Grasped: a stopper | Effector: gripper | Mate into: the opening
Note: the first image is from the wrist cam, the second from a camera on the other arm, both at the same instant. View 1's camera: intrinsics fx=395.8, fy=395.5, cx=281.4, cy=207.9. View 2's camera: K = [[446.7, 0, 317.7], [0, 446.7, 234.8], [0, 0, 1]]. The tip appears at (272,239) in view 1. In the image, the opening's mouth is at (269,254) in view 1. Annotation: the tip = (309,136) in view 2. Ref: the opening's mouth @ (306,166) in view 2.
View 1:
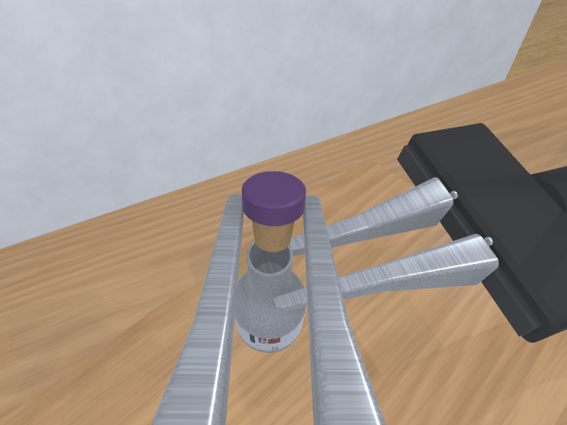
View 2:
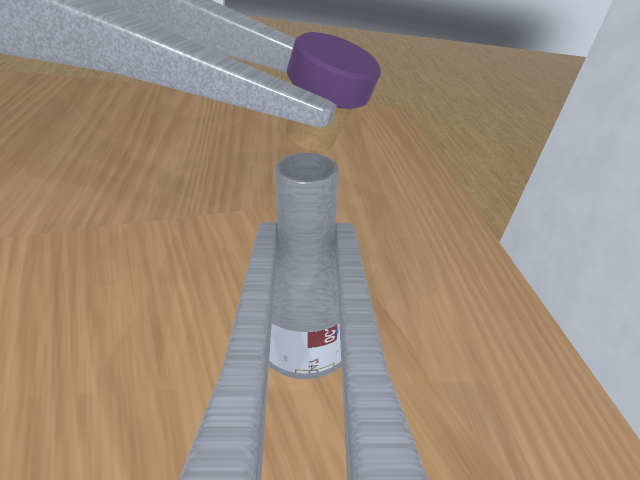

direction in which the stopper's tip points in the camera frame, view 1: [-0.03, 0.79, 0.61]
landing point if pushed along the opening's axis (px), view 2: (309,169)
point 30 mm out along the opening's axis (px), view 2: (307,74)
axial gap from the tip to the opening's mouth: 11.5 mm
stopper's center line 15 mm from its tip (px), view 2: (325,93)
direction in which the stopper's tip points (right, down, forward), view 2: [-0.31, 0.69, 0.65]
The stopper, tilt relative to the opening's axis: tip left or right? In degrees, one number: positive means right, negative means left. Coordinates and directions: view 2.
-17
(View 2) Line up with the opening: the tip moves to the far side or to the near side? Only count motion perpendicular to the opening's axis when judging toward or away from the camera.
far side
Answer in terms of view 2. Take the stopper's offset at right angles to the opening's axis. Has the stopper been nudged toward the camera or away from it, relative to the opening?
Toward it
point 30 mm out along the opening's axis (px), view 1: (270,218)
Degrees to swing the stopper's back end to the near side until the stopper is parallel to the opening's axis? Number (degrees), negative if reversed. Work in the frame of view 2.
-6
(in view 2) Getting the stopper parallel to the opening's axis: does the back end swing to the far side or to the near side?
far side
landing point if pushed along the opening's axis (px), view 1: (272,252)
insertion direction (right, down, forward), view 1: [-0.03, 0.57, 0.82]
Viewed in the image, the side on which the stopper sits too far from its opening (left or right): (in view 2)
Right
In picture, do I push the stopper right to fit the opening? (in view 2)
No
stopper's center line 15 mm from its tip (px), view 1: (273,212)
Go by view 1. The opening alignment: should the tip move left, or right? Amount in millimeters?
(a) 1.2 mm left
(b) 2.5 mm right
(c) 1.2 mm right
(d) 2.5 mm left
a
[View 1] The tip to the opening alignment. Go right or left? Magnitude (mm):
left, 1.2 mm
